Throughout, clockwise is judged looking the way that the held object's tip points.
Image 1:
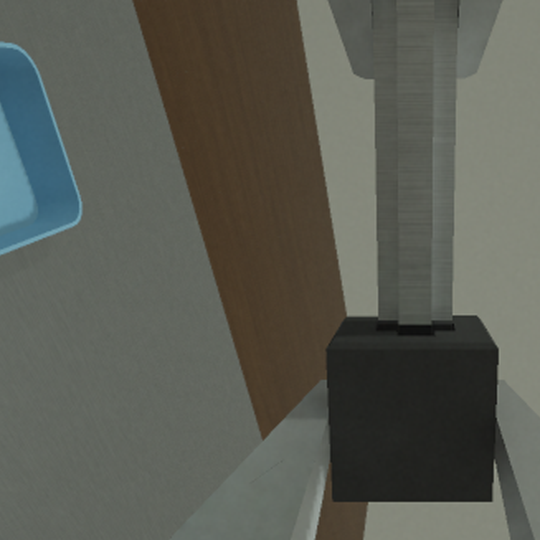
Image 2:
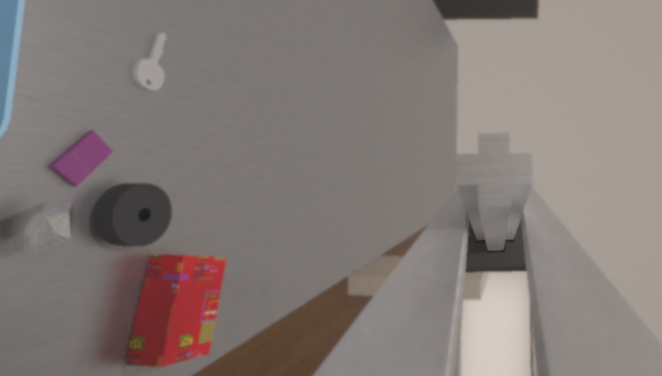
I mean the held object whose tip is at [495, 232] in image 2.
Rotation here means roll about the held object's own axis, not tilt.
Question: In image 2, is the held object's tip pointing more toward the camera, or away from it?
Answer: Away

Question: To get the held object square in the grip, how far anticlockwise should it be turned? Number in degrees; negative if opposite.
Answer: 0.0
